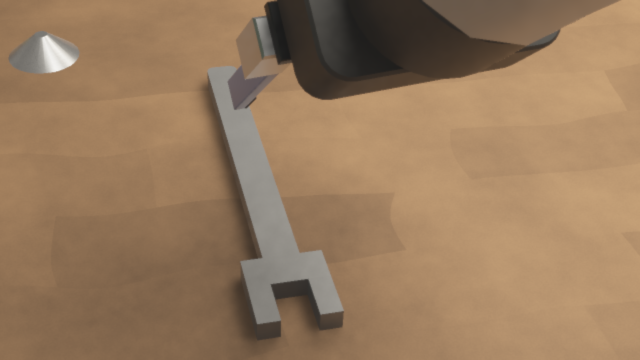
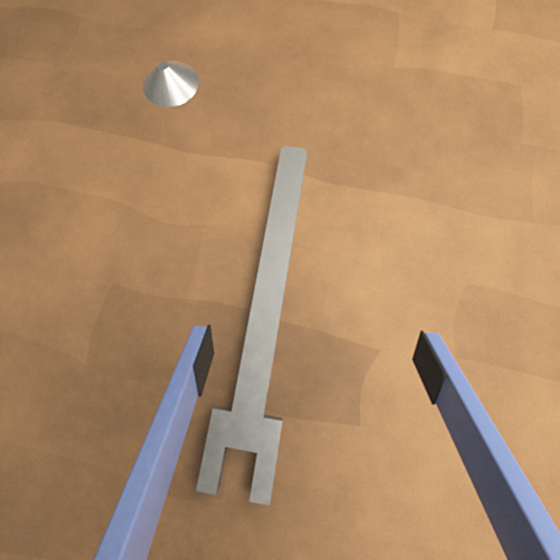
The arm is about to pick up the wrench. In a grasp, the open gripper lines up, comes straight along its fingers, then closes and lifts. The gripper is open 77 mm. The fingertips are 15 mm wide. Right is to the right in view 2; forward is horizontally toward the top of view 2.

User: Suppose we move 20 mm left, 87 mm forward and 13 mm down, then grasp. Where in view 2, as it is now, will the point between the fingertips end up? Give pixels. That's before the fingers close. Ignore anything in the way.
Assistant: (265, 163)

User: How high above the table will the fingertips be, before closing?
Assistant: 70 mm

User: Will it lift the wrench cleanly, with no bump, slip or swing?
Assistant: No.
